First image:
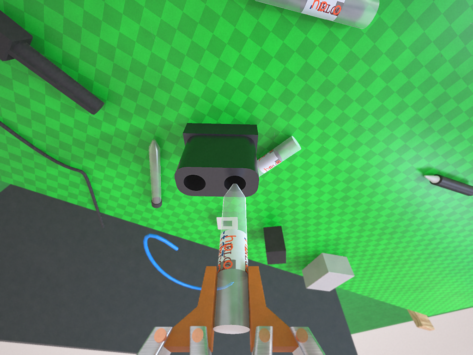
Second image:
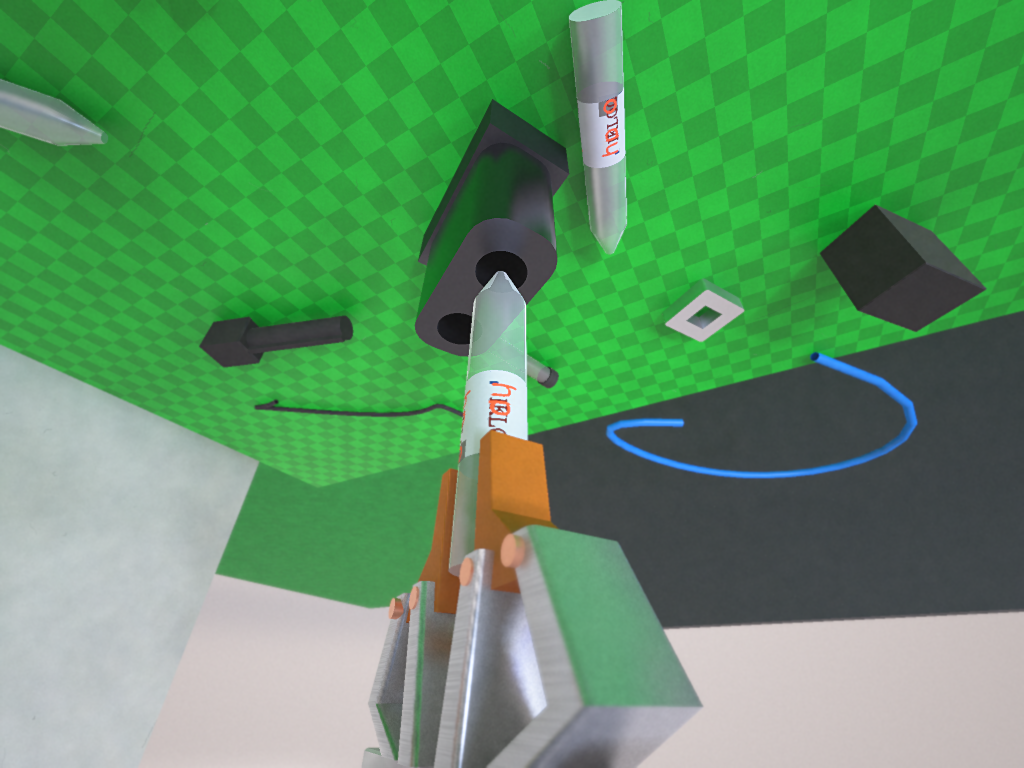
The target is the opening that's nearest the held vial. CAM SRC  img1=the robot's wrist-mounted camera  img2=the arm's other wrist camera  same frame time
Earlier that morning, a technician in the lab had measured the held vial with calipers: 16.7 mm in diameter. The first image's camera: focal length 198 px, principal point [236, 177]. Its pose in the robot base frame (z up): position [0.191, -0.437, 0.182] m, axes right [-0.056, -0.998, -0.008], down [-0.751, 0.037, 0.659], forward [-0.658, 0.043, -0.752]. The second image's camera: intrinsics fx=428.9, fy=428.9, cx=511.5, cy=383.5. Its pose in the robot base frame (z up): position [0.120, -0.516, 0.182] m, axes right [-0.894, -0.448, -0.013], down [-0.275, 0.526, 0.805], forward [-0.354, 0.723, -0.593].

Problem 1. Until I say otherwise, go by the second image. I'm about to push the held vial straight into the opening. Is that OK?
Yes. It's lined up and straight, so guide it straight in.
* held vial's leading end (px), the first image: [234, 185]
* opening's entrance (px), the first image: [234, 183]
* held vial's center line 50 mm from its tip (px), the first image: [233, 241]
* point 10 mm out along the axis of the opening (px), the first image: [234, 192]
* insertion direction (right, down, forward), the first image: [0.01, -0.66, 0.75]
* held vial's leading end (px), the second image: [500, 275]
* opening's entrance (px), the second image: [501, 272]
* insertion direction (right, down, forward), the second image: [0.01, -0.81, 0.59]
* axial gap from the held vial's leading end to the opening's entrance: 0.002 m
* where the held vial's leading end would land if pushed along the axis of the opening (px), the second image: [501, 272]
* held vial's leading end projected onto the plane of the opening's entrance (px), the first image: [234, 183]
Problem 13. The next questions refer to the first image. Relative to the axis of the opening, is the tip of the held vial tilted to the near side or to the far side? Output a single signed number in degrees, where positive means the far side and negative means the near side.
0
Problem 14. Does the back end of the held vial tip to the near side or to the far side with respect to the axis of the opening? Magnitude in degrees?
0°
